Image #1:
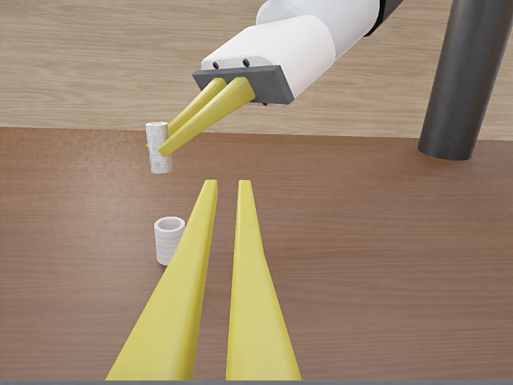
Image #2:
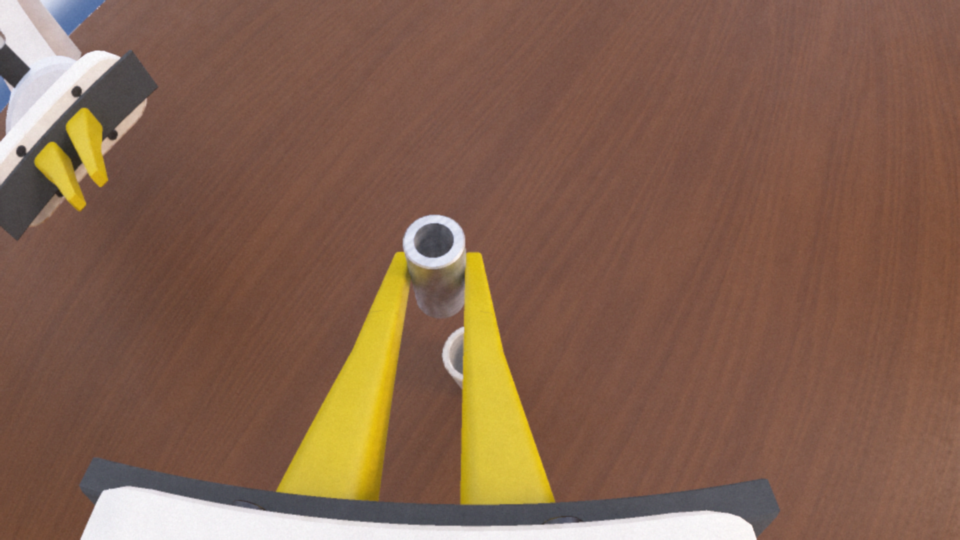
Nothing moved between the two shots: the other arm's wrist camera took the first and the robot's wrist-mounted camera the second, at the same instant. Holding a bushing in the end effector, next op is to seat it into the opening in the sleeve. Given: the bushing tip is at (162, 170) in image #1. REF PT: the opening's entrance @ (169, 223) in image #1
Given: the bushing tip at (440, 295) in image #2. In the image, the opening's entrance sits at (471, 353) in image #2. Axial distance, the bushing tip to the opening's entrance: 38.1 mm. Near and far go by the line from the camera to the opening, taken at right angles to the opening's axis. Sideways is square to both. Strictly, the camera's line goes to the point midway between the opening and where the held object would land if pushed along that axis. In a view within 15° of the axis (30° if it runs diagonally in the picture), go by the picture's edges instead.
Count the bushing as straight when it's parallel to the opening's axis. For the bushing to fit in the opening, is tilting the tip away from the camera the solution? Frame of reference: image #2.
No

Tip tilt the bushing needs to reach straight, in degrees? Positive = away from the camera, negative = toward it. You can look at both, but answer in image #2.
-4°

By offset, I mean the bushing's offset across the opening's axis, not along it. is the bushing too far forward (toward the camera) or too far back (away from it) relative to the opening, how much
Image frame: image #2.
too far back, 4.1 mm

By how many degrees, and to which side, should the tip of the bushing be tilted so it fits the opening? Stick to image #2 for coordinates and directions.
8° to the right

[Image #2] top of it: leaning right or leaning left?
right

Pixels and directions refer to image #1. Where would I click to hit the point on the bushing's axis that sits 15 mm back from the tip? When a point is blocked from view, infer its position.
(159, 145)

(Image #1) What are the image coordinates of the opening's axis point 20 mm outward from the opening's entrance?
(168, 195)

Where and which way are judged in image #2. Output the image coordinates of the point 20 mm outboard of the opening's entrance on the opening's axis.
(461, 332)

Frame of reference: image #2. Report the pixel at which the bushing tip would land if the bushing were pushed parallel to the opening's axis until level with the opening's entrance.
(465, 342)

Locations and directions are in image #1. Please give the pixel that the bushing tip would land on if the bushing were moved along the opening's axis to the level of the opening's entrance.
(165, 226)

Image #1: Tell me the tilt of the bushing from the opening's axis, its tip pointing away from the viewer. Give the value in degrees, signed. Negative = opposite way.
-8
